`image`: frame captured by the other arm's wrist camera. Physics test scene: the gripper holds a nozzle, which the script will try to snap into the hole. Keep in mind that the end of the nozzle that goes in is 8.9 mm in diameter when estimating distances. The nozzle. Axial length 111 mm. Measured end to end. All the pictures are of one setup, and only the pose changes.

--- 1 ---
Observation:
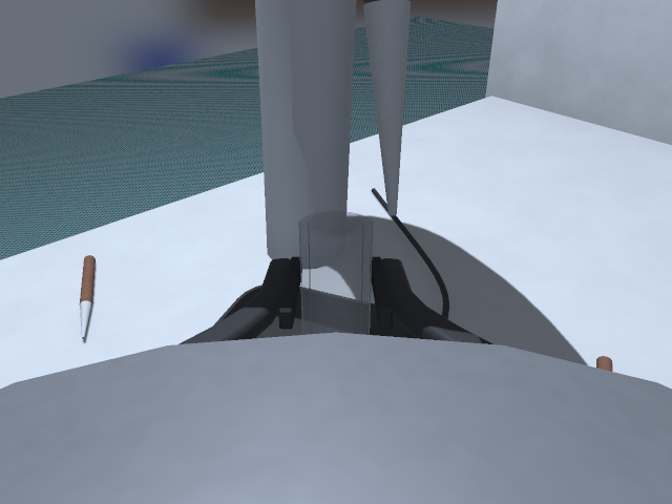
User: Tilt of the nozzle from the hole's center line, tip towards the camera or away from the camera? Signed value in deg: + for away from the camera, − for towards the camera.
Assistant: -7
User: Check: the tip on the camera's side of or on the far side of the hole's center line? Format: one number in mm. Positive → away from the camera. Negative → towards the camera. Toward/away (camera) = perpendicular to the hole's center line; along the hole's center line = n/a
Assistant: 5.2
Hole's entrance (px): [336, 223]

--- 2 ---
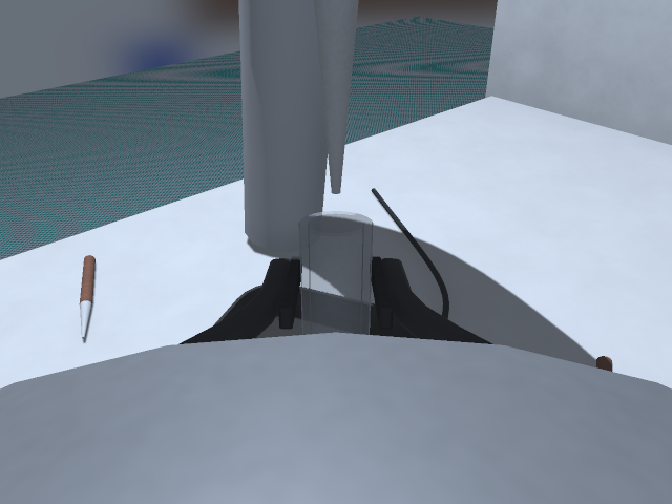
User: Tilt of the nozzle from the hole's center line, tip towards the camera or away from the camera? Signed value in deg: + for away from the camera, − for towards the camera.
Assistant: 0
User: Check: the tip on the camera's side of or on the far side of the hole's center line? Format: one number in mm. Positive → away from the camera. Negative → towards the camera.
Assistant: 0.0
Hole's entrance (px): [336, 223]

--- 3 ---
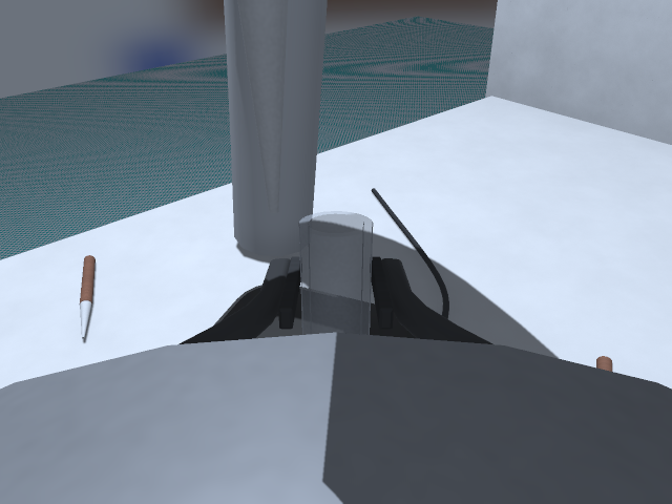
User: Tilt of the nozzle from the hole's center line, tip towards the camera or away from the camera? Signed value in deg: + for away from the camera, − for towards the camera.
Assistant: 0
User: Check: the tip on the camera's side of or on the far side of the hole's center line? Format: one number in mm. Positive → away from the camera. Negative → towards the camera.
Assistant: -6.1
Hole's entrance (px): [336, 223]

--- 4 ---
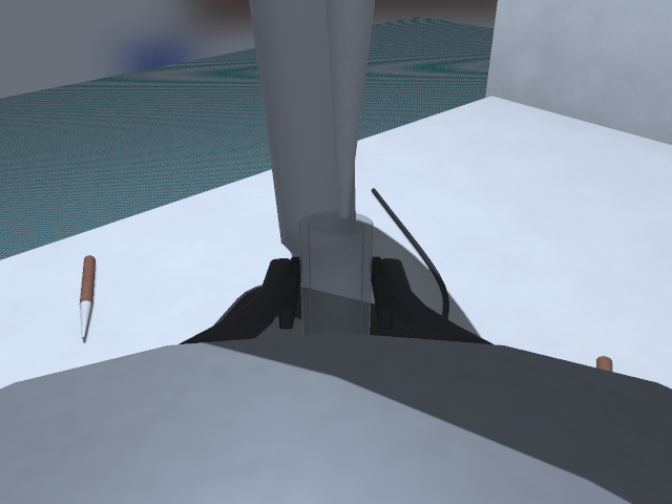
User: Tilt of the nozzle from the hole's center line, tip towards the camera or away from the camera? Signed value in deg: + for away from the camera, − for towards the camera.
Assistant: -3
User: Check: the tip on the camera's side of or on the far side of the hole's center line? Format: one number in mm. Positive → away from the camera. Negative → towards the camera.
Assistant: -3.0
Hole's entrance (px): [336, 223]

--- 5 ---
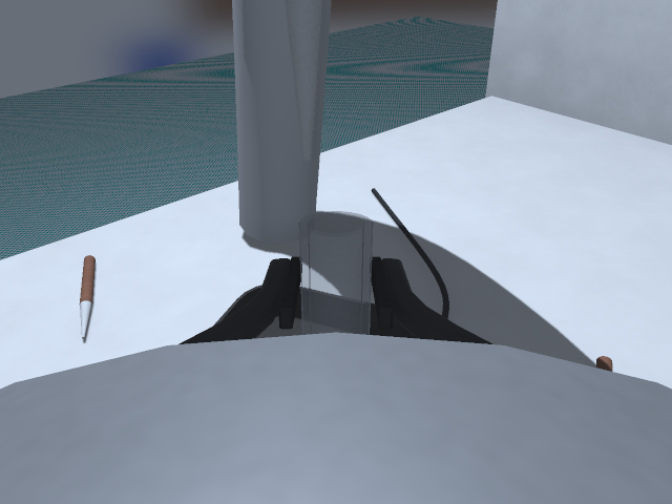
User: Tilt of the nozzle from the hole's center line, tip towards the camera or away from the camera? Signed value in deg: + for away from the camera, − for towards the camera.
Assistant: 0
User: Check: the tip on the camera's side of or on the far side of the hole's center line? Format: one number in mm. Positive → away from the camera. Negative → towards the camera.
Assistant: 8.6
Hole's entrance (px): [336, 223]

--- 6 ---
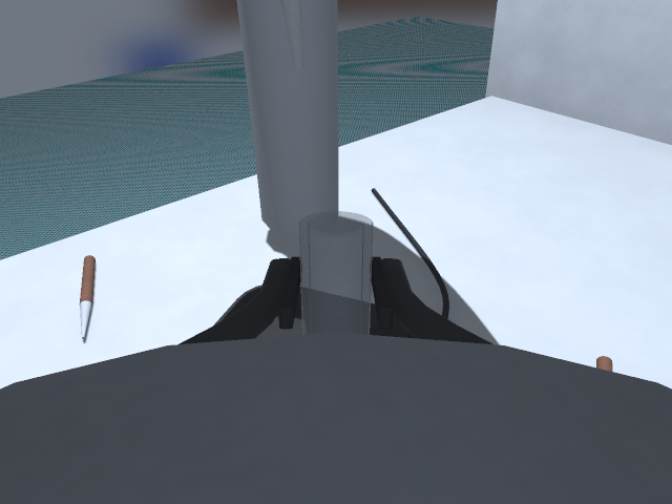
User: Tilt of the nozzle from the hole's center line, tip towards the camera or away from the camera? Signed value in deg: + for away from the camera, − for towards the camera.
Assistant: -1
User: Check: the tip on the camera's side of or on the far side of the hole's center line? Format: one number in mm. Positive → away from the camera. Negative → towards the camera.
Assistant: -2.5
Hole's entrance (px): [336, 223]

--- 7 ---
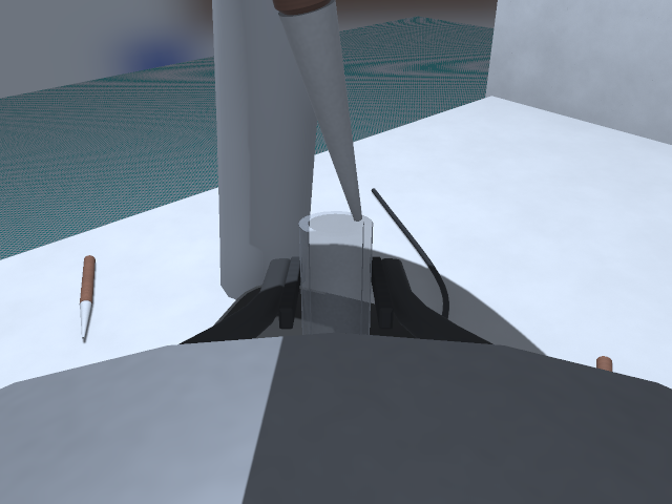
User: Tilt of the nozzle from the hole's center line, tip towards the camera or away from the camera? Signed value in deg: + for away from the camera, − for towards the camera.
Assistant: 17
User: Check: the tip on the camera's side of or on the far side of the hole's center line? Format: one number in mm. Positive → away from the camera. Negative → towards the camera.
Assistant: -0.5
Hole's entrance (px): [336, 223]

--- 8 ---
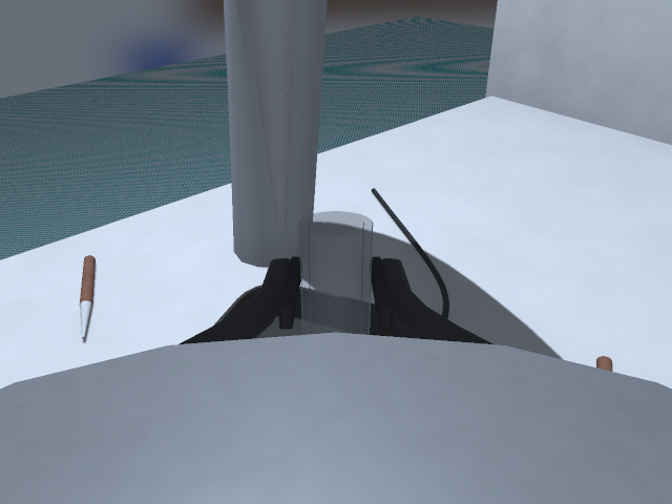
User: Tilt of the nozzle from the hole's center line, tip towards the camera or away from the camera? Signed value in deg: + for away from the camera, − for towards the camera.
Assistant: -3
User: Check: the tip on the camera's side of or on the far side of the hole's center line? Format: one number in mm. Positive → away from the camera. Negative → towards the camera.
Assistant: -4.0
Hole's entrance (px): [336, 223]
